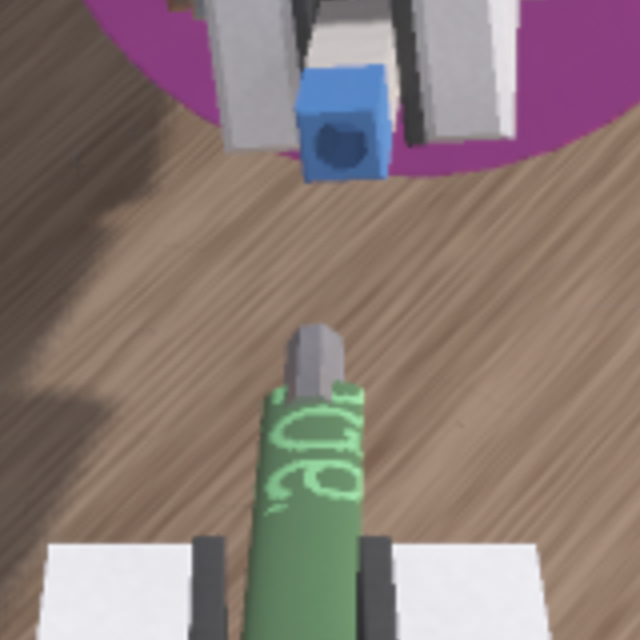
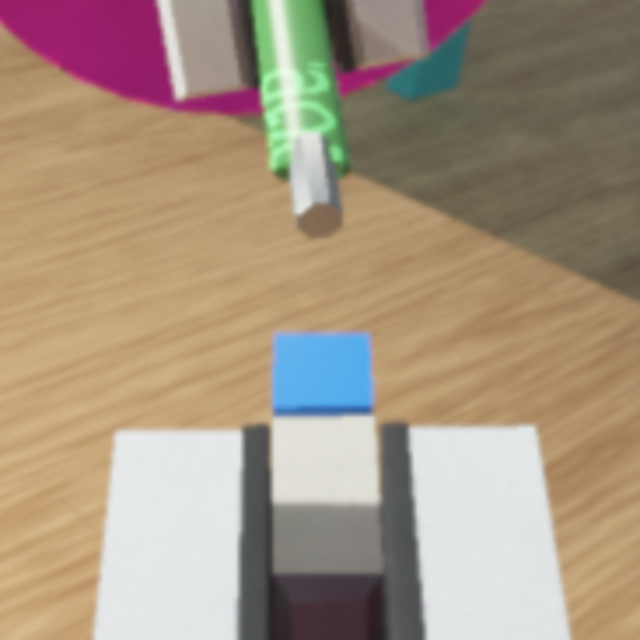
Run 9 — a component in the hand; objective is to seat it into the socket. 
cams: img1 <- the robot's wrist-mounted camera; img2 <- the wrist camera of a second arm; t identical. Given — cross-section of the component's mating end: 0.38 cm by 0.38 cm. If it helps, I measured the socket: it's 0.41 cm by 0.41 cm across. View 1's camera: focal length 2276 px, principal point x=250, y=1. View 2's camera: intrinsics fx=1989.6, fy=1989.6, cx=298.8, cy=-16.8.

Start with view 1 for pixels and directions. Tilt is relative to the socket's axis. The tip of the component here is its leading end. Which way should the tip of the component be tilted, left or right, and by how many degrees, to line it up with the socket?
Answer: Right, 3.5 degrees

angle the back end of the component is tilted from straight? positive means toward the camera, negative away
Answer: +2.8°

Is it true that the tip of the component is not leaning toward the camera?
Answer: Yes

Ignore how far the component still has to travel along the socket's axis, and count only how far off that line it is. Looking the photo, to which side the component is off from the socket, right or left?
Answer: Right

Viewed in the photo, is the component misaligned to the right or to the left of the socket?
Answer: Right

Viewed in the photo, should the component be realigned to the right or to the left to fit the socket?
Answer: Left

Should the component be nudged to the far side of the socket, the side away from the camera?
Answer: No

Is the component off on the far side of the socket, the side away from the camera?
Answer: Yes
